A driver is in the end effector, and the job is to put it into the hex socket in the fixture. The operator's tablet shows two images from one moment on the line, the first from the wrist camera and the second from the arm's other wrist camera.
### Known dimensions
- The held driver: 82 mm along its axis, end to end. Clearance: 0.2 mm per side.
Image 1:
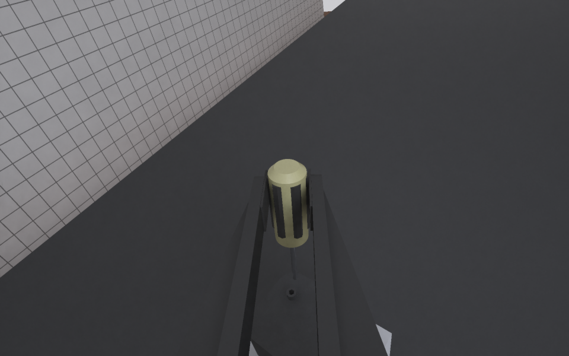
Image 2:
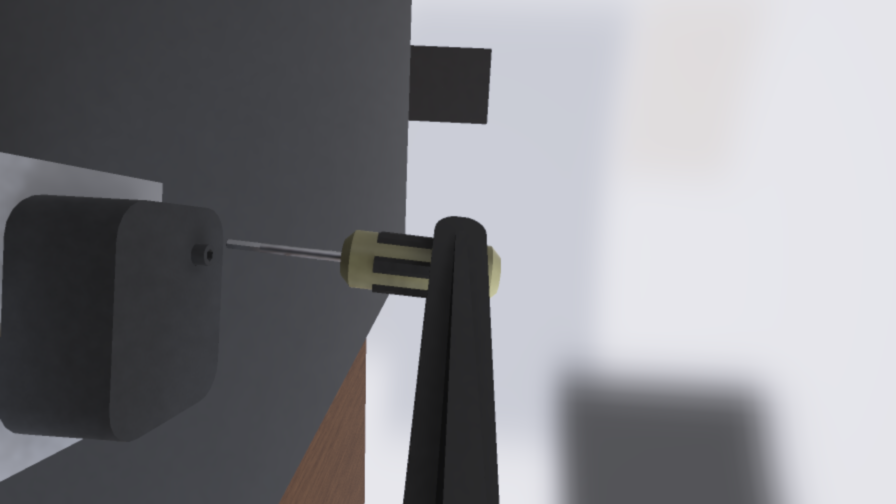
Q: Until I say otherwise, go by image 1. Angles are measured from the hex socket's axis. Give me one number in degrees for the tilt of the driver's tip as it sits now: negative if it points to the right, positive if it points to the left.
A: +6°
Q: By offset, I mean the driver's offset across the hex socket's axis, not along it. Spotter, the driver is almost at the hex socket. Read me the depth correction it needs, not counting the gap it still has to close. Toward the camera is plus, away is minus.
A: +8 mm
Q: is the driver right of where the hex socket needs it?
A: yes
